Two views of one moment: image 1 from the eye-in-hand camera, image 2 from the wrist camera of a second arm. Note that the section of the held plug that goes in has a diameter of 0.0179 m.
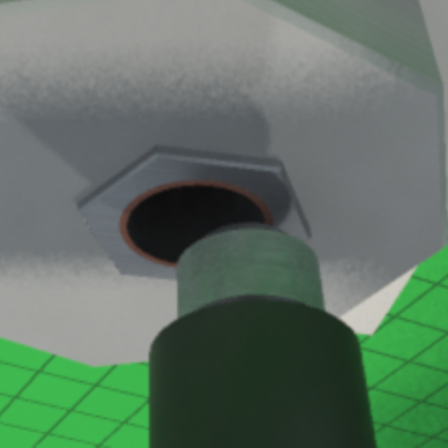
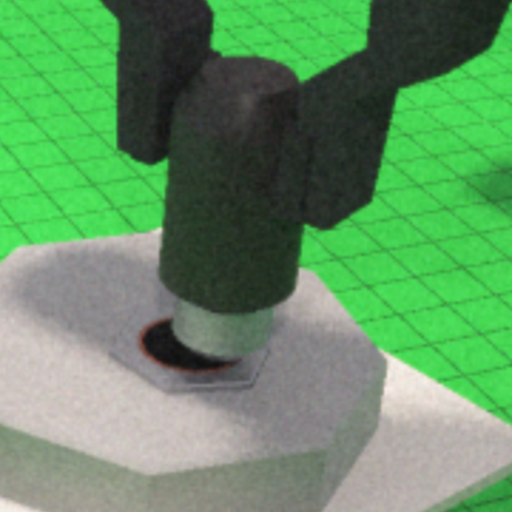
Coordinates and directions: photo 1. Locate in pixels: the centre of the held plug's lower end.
(246, 251)
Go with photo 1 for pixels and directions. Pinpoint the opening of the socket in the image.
(196, 226)
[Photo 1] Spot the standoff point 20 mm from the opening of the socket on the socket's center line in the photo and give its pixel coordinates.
(201, 375)
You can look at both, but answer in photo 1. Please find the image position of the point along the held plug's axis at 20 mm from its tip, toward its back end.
(258, 406)
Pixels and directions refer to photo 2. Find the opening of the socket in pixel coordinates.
(191, 344)
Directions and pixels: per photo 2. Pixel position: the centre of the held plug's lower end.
(219, 342)
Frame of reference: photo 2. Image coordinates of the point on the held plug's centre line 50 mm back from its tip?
(247, 92)
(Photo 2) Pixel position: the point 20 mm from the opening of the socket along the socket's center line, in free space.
(201, 250)
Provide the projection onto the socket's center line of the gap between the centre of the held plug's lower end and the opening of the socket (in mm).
3.4 mm
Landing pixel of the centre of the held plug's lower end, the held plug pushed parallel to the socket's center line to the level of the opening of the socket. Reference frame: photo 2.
(218, 357)
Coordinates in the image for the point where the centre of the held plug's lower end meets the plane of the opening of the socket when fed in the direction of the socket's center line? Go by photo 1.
(244, 228)
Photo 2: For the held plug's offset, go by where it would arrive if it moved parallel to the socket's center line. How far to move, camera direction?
3.7 mm away from the camera.
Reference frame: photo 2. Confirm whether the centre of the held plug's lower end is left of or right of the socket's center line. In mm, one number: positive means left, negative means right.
-5.1
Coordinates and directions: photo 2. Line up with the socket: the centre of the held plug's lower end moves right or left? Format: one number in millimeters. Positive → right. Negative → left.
-5.1
